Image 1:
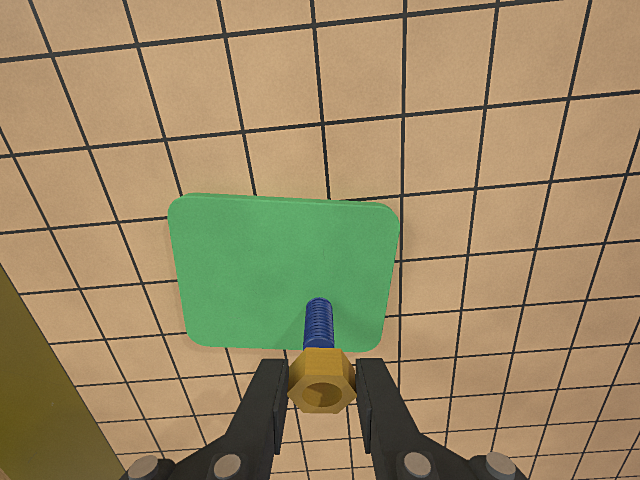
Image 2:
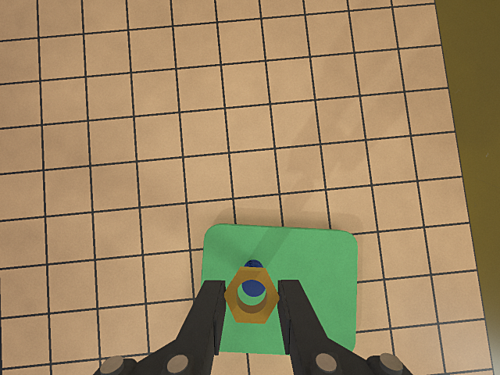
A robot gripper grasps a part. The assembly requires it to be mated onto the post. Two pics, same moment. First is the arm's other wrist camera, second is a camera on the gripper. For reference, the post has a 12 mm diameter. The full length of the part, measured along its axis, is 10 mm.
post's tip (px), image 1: (318, 350)
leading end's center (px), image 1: (321, 366)
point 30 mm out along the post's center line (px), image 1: (318, 431)
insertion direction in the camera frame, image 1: [-0.01, -0.40, 0.92]
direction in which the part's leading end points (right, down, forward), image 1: [-0.01, -0.50, 0.87]
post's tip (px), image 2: (254, 284)
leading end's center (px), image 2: (251, 290)
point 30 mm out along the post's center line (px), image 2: (255, 314)
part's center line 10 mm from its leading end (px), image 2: (251, 296)
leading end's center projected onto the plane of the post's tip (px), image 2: (251, 284)
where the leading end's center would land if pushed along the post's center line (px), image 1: (321, 350)
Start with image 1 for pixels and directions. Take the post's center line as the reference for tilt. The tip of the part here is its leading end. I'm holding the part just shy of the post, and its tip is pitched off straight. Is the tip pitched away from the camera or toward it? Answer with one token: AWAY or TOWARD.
TOWARD
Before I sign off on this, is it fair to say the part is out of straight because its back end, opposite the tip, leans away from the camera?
Yes
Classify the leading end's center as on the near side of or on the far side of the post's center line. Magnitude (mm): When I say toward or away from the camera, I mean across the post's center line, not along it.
far side, 0.2 mm
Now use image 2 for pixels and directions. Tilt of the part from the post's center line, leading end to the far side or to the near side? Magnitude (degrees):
far side, 6°
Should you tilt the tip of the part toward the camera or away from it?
toward
